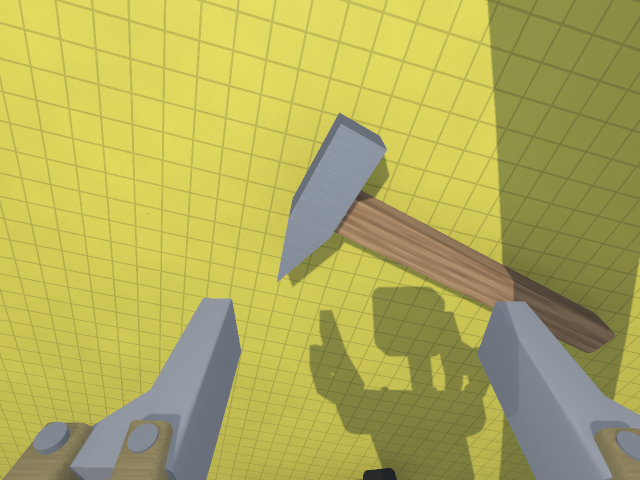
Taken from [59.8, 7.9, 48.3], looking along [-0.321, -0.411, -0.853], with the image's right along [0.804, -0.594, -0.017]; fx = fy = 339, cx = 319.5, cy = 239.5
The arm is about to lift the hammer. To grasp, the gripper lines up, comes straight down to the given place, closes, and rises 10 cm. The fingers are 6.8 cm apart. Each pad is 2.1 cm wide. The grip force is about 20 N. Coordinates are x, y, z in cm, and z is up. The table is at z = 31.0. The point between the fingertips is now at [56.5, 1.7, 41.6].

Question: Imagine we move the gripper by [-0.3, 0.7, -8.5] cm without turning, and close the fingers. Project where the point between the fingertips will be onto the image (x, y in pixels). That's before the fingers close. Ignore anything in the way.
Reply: [331, 190]

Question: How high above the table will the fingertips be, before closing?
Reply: 2.1 cm

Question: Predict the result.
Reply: It's held firmly, and lifts cleanly.
